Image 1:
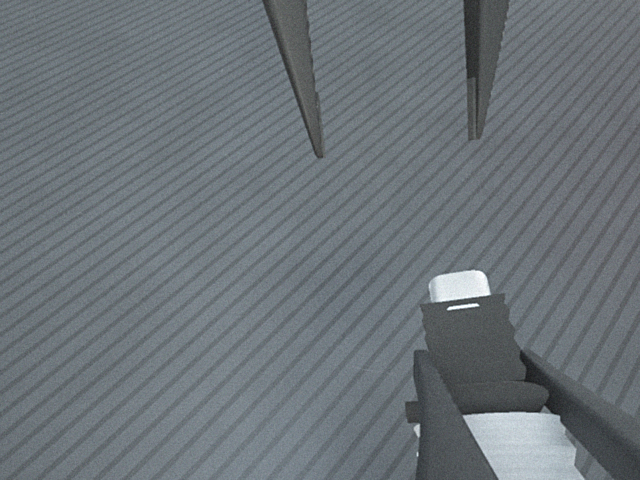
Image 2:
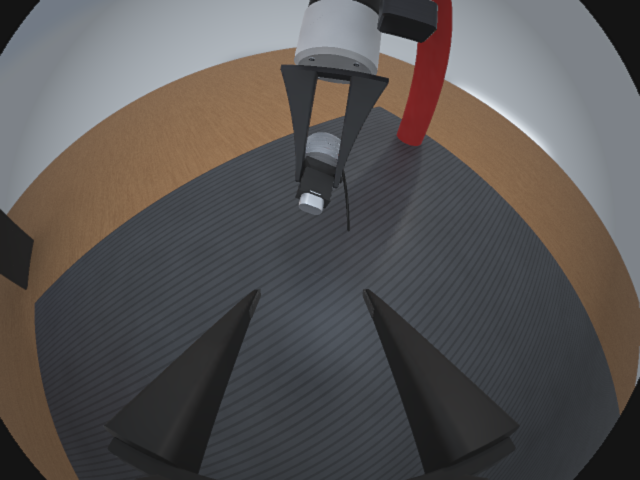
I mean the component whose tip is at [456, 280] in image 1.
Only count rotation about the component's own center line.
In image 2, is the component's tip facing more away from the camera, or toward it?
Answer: toward

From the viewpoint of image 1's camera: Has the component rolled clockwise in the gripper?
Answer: no

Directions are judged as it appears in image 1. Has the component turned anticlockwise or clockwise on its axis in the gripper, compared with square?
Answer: anticlockwise

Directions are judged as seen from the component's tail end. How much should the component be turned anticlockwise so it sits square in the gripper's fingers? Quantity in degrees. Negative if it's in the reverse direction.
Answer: -18.2

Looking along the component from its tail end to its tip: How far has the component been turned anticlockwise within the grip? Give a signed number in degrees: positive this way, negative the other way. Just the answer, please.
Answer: 18.2
